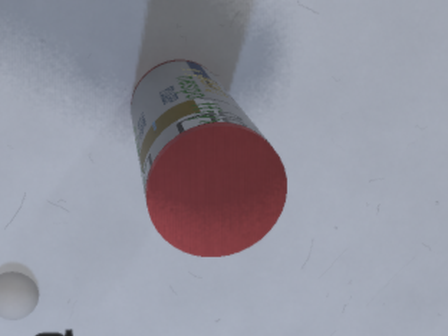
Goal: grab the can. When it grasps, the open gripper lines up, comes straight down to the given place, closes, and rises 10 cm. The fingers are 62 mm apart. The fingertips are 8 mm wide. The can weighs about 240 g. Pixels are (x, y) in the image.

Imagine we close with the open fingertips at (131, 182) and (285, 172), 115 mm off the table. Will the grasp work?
Yes
